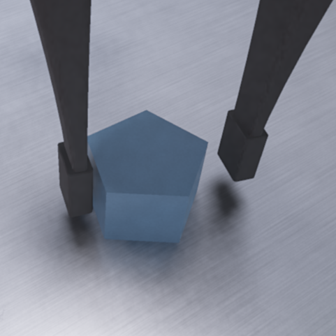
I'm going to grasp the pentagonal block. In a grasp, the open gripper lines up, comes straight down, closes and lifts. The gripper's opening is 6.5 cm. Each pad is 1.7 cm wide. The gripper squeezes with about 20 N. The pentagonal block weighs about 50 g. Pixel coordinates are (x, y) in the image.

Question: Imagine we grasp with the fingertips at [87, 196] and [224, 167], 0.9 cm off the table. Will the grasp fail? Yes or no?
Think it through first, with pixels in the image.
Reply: Way in: clear.
The fingers overlap it by 2.2 cm from their tips.
Width at the pads: 4.9 cm
Once gripped, the pads press on it head-on.
Weight: about 50 g
Center of mass: [144, 178], 0.3 cm horizontally from the middle of where it's gripped
The pads can hold that.
Answer: No
